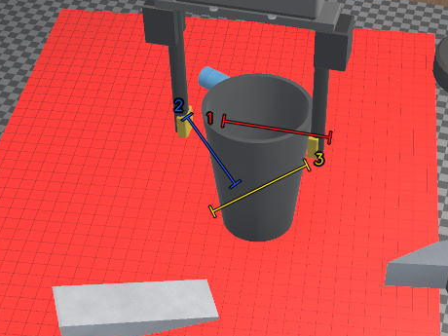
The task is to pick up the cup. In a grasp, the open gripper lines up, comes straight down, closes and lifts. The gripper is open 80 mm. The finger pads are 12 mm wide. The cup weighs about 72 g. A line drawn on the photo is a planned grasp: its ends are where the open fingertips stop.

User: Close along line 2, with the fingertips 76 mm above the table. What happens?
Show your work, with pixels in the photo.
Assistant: Open fingertips: (187, 116) and (235, 184)
Way in: clear.
The fingers overlap it by 28 mm from their tips.
They meet a corner or a slope.
That's too steep for friction to hold.
Answer: It slips out as the fingers close.
